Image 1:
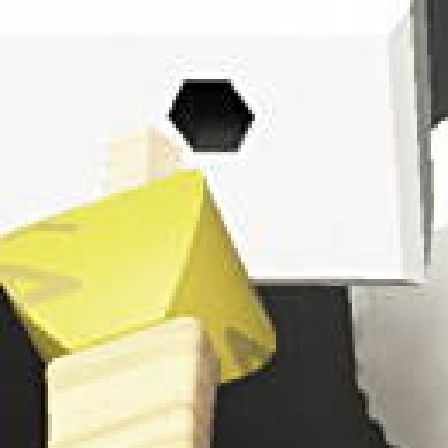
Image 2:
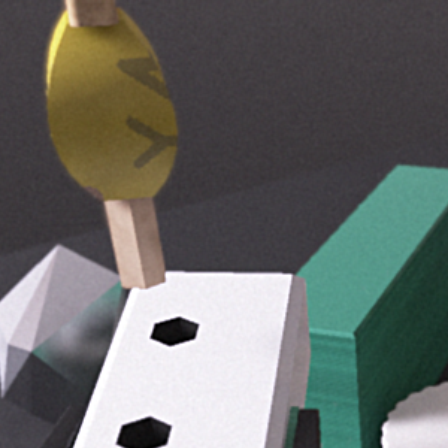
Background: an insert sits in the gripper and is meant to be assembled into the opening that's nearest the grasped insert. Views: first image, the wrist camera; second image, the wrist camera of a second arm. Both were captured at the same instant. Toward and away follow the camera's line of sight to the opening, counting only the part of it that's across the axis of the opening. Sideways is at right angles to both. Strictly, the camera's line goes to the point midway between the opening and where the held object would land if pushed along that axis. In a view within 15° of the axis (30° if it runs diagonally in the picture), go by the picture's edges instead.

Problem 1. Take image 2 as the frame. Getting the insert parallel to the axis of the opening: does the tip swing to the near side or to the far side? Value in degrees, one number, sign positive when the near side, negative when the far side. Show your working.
Tip at (144, 280)
30 mm back along its center line: (94, 18)
If it were straight, that would be at (90, 29)
The difference has a component of 13.5 px to the far side
At about 3.34 px/mm, that's 13.5 / 3.34 = 4.0 mm
Its back end leans asin(4.0 / 30) = 8° that way, so its tip points to the near side
Answer: -8
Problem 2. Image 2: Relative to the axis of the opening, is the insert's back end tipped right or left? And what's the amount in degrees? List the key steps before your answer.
Tip at (144, 280)
30 mm back along its center line: (94, 18)
If it were straight, that would be at (90, 29)
The difference has a component of 6.0 px right
At about 9.61 px/mm, that's 6.0 / 9.61 = 0.6 mm
Its back end leans asin(0.6 / 30) = 1° that way, so its tip points left
Answer: right, 1 degree
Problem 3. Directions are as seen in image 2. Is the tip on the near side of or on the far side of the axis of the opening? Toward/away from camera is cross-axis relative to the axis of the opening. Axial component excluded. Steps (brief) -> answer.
Image 2: tip at (144, 280), opening at (174, 331)
Image 1: tip at (144, 159), opening at (211, 116)
Let g be the gap along the axis, d the offset away from image 2's camera, and s the offset to the right in image 2
s ≈ -2.6 mm
In image 2 it looks 6.9 mm out along the axis: 0.83 g + 0.56 d + 0.01 s = 6.9
In image 1 it looks 4.8 mm out along the axis: 0.48 g - 0.54 d + 0.69 s = 4.8
Solving: g = 10.4 mm, d = -3.0 mm
Answer: near side
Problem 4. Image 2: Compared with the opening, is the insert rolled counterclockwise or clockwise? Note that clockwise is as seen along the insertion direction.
counterclockwise
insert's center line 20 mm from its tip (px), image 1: (138, 290)
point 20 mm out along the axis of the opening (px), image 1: (175, 242)
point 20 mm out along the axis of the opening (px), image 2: (148, 195)
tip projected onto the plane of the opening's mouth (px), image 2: (158, 346)
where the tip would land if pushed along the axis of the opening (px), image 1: (164, 97)
